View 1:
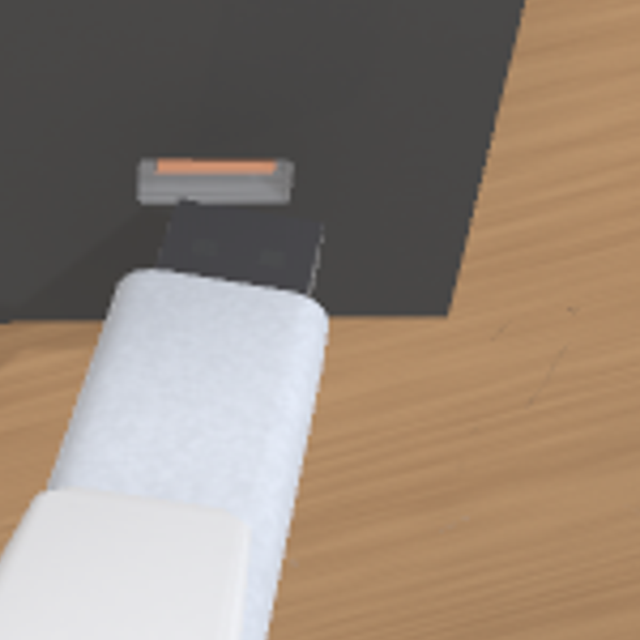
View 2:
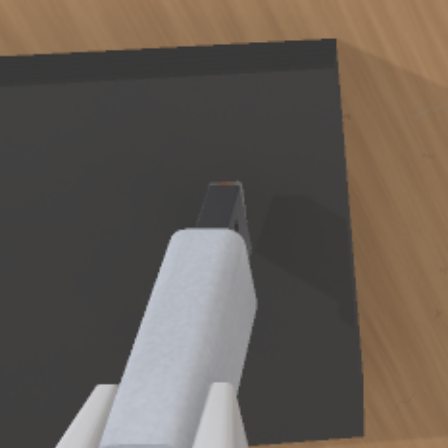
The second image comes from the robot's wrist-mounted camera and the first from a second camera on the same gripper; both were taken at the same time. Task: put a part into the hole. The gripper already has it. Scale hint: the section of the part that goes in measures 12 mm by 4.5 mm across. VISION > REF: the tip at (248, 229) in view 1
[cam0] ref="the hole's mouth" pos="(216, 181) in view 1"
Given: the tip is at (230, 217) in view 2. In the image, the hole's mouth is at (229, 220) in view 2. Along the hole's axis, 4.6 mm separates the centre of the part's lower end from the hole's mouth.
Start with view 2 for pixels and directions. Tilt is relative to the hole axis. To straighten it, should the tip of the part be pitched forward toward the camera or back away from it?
The tip should be pitched back away from the camera.

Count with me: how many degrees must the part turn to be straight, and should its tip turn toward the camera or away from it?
16 degrees, away from the camera.

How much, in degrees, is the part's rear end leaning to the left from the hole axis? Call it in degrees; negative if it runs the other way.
0

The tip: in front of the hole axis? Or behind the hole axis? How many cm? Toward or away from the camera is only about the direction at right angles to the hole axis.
In front, 0.26 cm

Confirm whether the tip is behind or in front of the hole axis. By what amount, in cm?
In front, 0.26 cm
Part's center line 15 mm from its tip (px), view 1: (214, 352)
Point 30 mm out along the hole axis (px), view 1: (243, 472)
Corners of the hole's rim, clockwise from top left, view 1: (140, 158), (294, 161), (288, 203), (137, 202)
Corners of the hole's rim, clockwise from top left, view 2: (207, 182), (241, 180), (251, 255), (218, 258)
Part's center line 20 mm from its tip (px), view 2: (204, 311)
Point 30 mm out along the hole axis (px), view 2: (203, 316)
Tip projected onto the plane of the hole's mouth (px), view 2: (234, 205)
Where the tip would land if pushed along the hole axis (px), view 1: (244, 189)
